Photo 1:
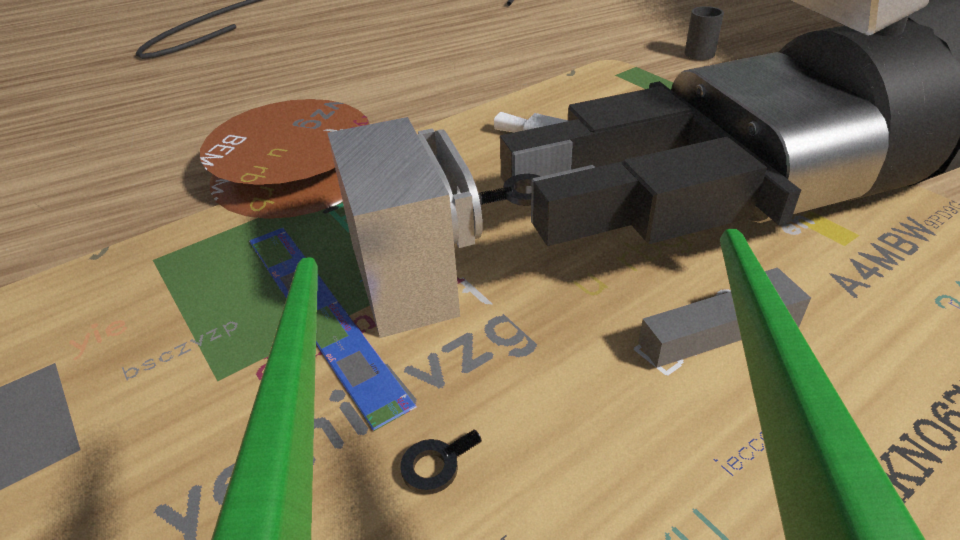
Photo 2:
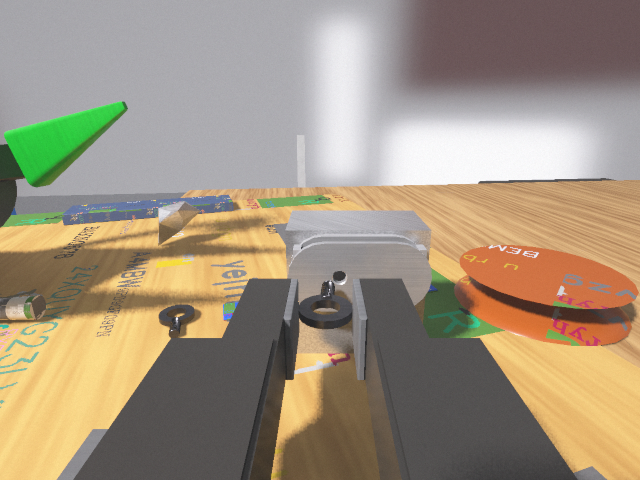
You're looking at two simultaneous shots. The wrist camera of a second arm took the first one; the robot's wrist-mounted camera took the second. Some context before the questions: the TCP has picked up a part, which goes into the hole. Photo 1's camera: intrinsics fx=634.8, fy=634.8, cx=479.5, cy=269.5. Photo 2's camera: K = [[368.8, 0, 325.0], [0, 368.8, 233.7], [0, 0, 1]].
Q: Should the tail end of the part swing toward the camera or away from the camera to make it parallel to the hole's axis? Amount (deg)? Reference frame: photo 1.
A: Away, 2.8°

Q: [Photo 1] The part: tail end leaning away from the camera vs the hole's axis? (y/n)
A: No

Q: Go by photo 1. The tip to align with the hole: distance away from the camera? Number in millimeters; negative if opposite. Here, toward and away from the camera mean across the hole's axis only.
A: 2.6

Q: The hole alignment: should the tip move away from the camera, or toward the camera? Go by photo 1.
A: Away
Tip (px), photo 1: (479, 198)
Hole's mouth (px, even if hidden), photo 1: (465, 191)
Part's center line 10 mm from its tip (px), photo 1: (505, 193)
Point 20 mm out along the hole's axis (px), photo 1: (515, 180)
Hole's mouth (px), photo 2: (339, 277)
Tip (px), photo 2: (328, 286)
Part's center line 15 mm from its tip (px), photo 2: (326, 305)
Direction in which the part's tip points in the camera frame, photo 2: [0.06, -0.31, 0.95]
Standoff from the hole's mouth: 4.1 mm
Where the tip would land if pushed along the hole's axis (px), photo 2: (328, 281)
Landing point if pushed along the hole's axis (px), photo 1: (469, 201)

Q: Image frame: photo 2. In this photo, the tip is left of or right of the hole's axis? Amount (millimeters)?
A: Left, 4.3 mm

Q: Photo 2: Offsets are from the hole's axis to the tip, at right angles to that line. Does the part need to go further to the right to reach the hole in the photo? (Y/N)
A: Y

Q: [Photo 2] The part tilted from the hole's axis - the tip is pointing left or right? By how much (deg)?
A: Right, 3.3°

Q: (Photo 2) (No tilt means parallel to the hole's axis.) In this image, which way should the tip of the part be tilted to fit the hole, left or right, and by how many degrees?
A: Left, 3.3 degrees
